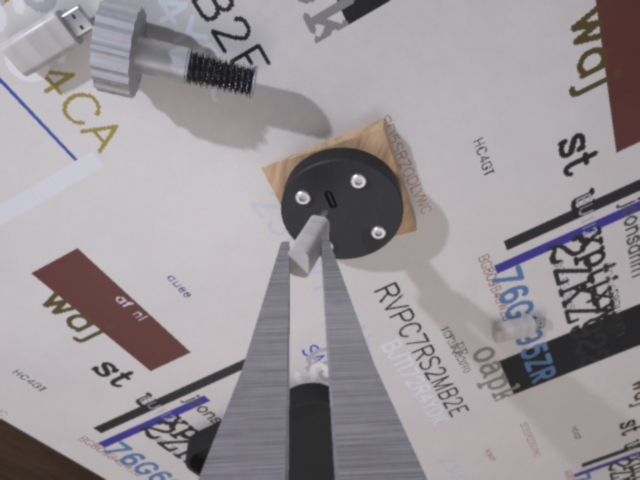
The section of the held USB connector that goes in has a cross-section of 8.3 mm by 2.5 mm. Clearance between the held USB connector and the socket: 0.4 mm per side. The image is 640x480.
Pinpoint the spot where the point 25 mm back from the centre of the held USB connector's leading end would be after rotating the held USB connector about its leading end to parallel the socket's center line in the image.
(322, 261)
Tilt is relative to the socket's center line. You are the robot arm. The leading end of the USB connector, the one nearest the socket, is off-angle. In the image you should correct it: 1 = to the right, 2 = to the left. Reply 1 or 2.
2
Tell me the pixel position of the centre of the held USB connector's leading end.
(325, 218)
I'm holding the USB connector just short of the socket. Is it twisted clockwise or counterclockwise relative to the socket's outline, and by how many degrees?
Clockwise, 21 degrees.
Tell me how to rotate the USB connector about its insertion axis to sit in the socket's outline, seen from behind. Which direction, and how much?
Counterclockwise, 21 degrees
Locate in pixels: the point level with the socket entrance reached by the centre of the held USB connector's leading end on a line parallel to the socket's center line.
(327, 199)
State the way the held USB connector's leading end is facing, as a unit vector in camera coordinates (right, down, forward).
[0.32, -0.56, 0.77]
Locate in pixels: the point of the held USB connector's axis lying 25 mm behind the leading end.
(303, 255)
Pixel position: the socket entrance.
(330, 199)
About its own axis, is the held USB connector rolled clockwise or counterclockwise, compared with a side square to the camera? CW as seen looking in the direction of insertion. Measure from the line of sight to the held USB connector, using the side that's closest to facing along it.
counterclockwise
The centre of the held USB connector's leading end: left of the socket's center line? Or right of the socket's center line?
left
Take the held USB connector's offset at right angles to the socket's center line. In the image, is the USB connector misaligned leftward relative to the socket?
Yes
